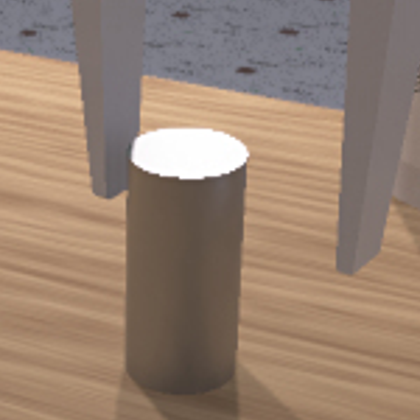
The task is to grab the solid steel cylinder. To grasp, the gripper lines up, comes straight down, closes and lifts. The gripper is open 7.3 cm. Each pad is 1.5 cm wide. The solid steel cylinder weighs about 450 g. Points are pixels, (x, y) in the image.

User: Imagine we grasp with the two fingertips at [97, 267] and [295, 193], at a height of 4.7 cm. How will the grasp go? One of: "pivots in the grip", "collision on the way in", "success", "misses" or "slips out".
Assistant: success
